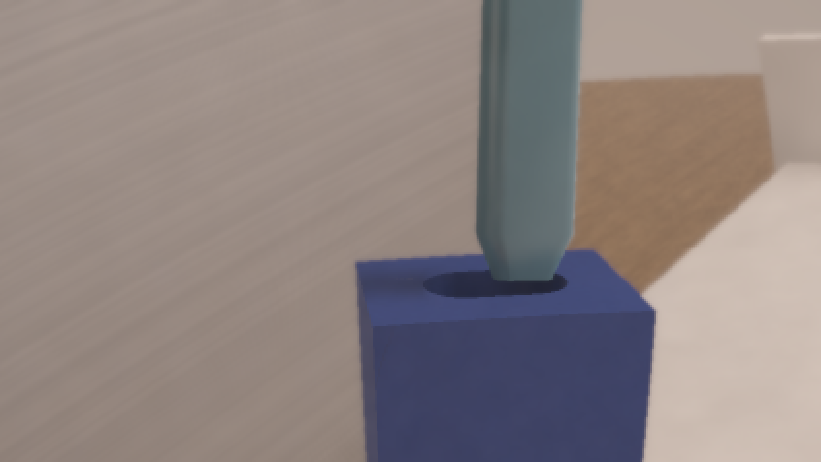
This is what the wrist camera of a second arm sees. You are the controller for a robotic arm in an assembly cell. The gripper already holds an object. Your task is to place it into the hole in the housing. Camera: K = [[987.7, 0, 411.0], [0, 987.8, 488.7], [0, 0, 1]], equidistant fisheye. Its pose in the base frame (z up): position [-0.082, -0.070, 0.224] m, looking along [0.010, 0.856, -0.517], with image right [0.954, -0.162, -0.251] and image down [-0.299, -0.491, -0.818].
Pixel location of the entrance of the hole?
[495, 282]

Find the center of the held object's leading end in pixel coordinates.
[522, 278]

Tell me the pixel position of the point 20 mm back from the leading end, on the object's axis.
[531, 45]

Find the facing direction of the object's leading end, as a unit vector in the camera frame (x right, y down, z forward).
[-0.02, 0.93, 0.36]

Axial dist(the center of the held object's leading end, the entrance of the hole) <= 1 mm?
yes

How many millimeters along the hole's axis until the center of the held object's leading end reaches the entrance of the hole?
0 mm

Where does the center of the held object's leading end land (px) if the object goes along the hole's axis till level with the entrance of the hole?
[522, 284]

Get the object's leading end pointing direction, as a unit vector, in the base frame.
[-0.30, -0.15, -0.94]

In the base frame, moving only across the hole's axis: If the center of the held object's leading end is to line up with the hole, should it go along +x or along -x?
-x

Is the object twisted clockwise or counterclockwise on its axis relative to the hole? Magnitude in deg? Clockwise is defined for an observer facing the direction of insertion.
counterclockwise, 13°

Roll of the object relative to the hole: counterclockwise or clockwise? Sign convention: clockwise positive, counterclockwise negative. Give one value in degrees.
-13

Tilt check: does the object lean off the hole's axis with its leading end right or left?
left

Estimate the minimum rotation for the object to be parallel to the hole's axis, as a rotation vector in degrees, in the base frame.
[8, -4, -2]

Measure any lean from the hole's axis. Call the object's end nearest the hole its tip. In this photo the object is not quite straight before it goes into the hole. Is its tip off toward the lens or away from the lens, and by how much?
Toward the lens, 9°

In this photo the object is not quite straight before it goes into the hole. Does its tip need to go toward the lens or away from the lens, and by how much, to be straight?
Away from the lens, 9°
